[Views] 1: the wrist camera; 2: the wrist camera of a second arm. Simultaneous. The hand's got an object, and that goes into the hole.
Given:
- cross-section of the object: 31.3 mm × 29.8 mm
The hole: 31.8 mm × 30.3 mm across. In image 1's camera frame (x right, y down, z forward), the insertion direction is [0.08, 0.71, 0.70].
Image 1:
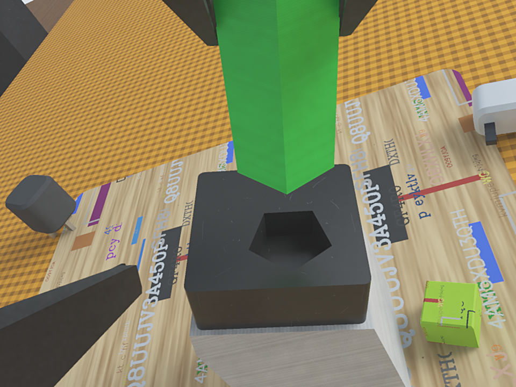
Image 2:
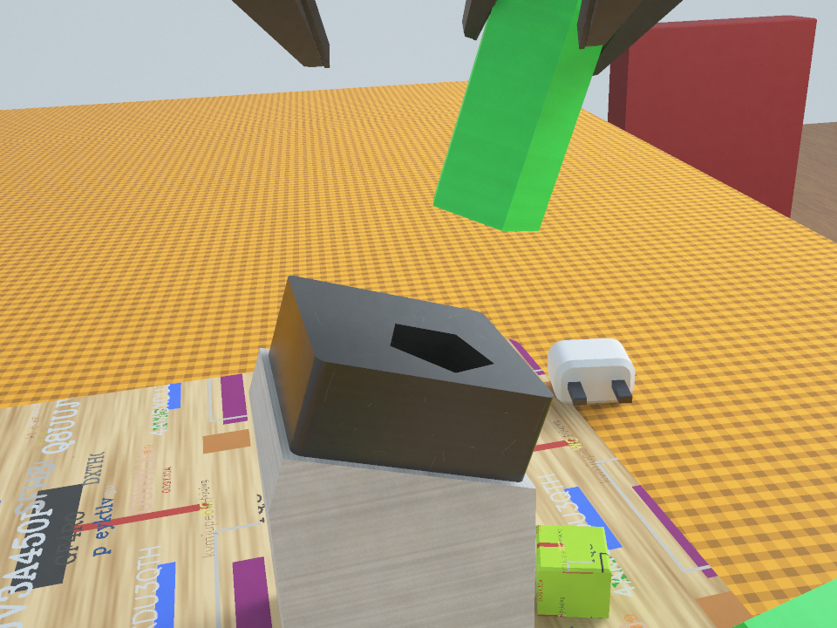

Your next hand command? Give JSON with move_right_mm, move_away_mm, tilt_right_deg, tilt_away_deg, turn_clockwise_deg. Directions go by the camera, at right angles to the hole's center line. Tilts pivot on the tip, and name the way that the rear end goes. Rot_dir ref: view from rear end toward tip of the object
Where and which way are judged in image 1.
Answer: {"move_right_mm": 0.0, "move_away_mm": 0.0, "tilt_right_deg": 0, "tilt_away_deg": 0, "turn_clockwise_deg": 0}
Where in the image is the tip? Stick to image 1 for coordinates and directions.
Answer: (285, 159)
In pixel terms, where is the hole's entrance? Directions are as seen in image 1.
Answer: (289, 237)
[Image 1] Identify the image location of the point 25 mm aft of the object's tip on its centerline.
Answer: (281, 95)
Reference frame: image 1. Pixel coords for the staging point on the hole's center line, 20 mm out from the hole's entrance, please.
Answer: (287, 201)
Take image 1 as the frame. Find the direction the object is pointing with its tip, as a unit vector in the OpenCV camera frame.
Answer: [0.08, 0.71, 0.70]
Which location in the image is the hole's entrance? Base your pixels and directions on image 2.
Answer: (438, 347)
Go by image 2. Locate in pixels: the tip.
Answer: (480, 213)
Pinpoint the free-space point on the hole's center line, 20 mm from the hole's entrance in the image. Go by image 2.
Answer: (459, 282)
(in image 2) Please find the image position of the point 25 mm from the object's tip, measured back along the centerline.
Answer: (509, 123)
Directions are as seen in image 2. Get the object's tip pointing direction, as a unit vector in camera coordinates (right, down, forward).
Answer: [-0.28, 0.91, 0.30]
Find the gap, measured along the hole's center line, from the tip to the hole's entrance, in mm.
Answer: 40.2
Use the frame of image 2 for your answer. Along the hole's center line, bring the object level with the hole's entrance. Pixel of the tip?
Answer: (438, 347)
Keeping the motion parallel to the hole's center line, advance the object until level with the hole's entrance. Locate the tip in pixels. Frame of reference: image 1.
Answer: (289, 237)
